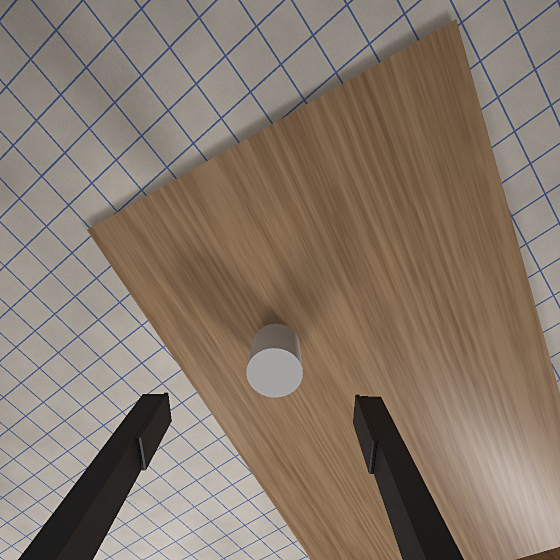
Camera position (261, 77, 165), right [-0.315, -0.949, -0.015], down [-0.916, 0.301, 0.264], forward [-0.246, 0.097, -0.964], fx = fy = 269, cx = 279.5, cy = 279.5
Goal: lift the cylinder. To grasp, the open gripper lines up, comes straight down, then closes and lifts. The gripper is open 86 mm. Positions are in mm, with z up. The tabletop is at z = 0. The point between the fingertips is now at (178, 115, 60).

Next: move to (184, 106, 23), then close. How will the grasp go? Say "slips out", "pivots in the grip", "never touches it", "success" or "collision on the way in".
success

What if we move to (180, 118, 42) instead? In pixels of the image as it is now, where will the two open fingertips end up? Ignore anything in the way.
(176, 381) and (338, 382)

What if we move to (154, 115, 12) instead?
(214, 383) and (344, 384)

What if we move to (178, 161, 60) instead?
(85, 430) and (261, 432)

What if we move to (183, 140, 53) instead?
(124, 402) and (297, 404)
